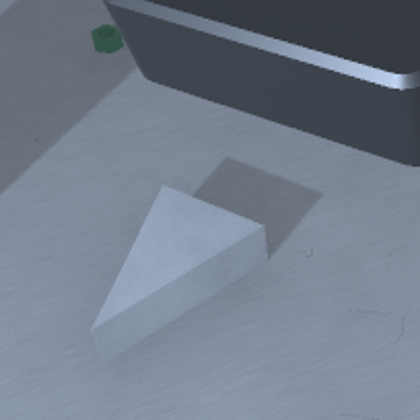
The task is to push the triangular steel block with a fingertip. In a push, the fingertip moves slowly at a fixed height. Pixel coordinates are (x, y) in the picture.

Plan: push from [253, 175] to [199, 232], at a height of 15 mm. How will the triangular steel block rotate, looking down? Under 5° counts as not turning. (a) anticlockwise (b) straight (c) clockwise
b
